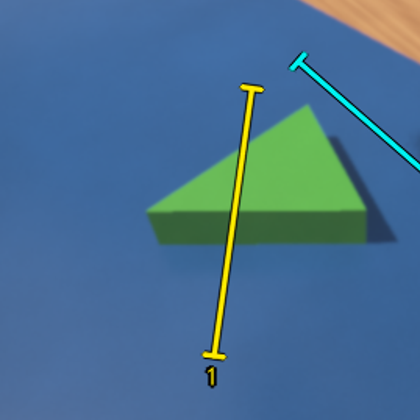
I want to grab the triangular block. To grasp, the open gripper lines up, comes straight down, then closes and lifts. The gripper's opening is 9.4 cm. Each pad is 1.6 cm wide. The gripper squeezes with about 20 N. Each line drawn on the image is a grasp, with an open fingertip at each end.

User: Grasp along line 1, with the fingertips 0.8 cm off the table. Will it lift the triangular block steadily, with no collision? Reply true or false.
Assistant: true
